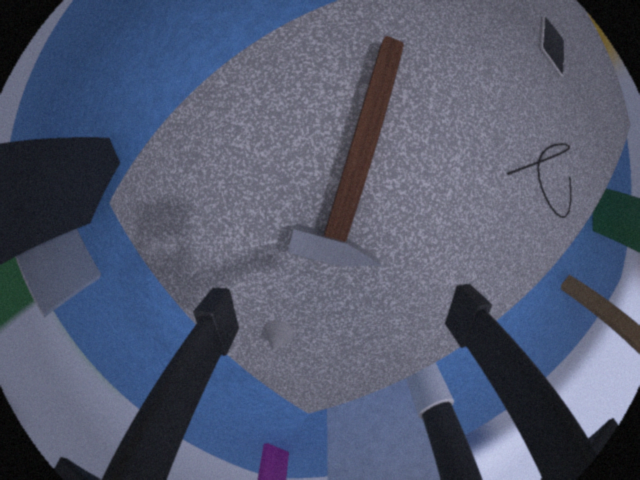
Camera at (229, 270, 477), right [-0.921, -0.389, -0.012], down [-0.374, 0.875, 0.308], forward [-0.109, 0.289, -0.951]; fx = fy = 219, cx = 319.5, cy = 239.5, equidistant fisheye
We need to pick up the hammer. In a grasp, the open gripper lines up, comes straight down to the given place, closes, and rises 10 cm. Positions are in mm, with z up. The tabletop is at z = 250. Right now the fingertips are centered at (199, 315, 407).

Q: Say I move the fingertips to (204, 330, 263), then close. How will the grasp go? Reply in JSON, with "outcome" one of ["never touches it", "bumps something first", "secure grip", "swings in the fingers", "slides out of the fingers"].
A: {"outcome": "secure grip"}

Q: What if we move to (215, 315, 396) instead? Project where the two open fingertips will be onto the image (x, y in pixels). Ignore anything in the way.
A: (212, 282) and (414, 283)

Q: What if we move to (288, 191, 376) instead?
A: (199, 25) and (365, 7)

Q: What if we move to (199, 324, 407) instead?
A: (231, 323) and (439, 320)

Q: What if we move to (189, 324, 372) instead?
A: (269, 290) and (426, 288)

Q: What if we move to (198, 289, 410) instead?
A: (248, 261) and (485, 258)

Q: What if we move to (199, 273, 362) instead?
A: (285, 199) and (446, 202)

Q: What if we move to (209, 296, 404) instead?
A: (224, 258) and (453, 257)

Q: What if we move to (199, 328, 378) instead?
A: (248, 295) and (413, 294)
